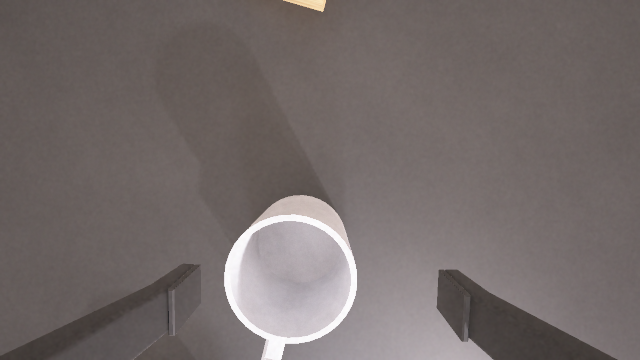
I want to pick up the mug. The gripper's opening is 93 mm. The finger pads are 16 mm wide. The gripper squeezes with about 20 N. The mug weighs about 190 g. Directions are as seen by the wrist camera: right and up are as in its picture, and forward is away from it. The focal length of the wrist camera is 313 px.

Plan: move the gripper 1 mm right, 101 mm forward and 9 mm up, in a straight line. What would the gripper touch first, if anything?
The mug

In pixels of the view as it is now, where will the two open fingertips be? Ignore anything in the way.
[255, 225] and [385, 227]
